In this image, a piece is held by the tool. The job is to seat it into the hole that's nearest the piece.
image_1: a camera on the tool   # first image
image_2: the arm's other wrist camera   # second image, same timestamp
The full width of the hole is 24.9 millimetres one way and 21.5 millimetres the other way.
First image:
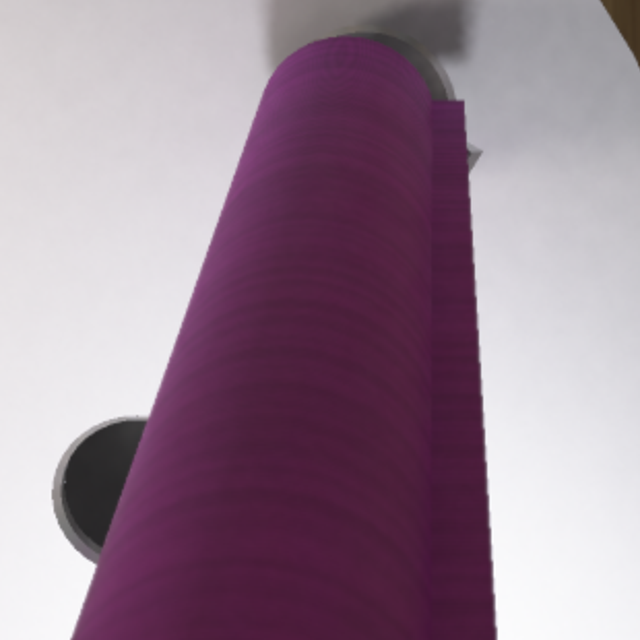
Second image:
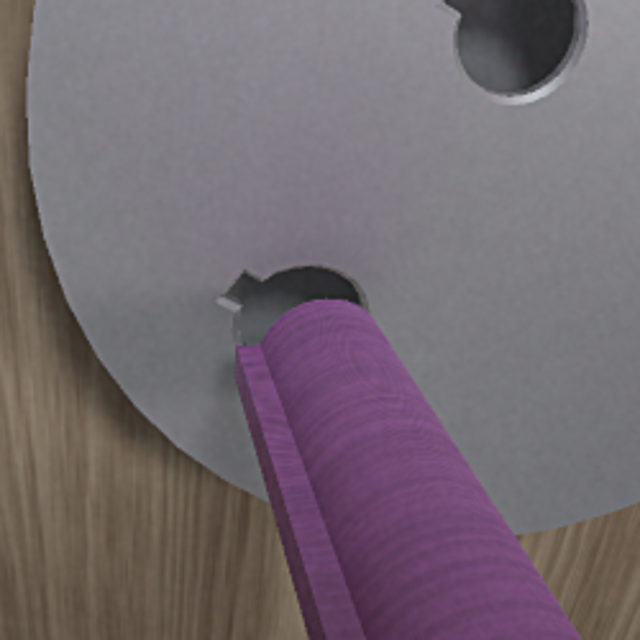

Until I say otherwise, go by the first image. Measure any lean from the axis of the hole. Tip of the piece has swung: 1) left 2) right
2
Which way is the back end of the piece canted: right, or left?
It's canted left.
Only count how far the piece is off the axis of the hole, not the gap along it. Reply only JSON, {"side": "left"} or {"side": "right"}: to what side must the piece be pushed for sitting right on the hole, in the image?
{"side": "right"}
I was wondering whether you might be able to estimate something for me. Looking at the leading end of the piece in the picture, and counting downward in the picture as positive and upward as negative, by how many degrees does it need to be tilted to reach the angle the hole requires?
+9.1°
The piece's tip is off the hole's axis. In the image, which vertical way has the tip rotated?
Up
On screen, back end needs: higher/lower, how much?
Higher, 9.1°
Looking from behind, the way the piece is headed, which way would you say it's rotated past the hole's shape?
Counterclockwise.
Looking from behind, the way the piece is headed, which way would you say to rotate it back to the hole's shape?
Clockwise.
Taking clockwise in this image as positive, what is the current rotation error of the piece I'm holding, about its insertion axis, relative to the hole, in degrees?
-31.0°
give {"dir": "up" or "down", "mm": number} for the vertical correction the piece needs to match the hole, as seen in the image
{"dir": "down", "mm": 1}
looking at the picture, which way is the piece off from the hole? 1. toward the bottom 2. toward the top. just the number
2
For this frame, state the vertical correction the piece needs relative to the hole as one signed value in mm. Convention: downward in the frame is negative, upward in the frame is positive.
-1 mm
